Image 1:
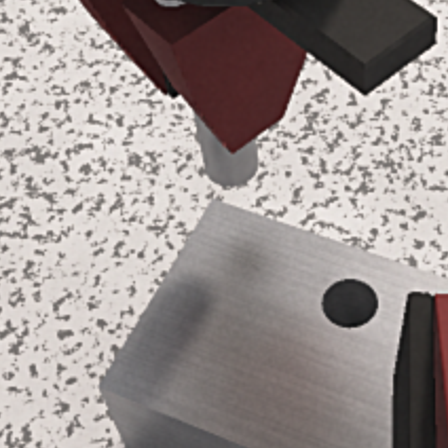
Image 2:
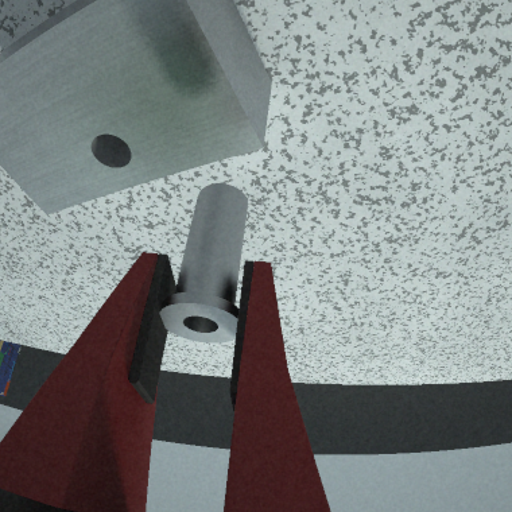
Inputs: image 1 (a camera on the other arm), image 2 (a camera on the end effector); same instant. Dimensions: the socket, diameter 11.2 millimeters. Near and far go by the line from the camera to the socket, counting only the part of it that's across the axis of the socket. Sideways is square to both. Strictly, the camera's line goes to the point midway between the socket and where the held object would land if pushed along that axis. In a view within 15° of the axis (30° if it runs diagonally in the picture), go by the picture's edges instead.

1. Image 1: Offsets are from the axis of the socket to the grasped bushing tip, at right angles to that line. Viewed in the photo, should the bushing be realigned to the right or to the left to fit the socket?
Right
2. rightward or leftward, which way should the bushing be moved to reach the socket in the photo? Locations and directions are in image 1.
rightward
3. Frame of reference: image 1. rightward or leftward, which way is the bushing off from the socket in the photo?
leftward
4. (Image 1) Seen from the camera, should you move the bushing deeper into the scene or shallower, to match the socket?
Shallower
